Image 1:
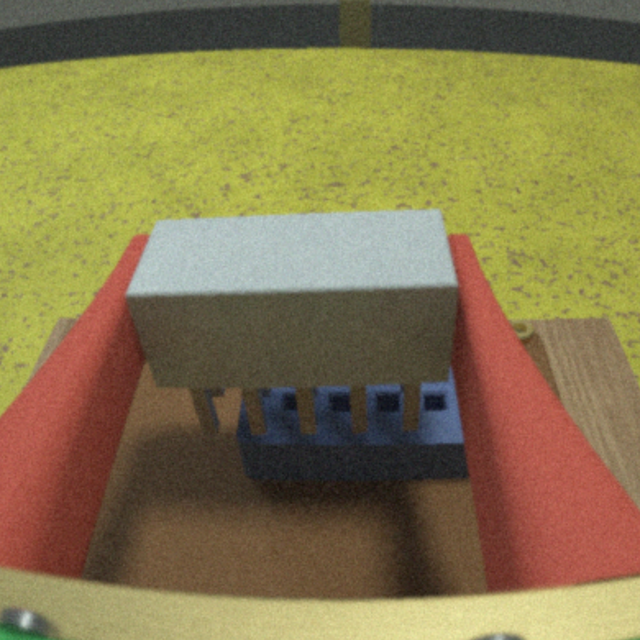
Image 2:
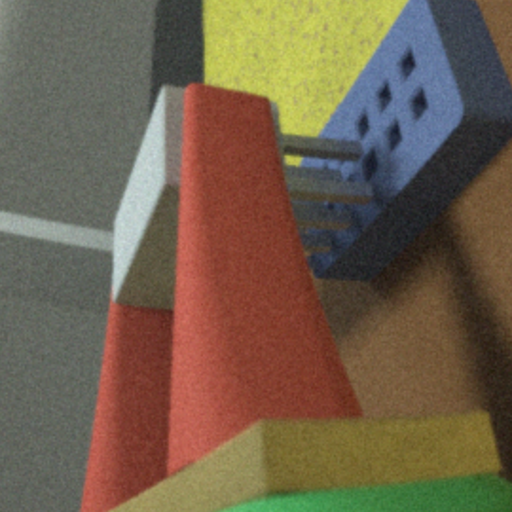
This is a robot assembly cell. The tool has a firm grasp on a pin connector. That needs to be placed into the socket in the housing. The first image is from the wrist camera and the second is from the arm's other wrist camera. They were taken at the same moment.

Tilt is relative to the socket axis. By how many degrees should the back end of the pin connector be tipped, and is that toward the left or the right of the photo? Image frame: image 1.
1.9°, toward the right.

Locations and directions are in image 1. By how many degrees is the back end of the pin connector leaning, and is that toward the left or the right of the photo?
1.9°, toward the left.

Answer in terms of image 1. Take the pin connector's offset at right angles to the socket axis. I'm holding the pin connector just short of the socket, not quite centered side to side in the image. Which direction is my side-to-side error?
Leftward.

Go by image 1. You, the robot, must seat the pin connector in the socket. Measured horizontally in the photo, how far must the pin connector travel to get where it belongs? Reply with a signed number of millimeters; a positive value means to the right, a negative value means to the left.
+13.1 mm

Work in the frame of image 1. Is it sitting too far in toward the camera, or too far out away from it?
Too far in toward the camera

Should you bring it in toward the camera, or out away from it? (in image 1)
Out away from it
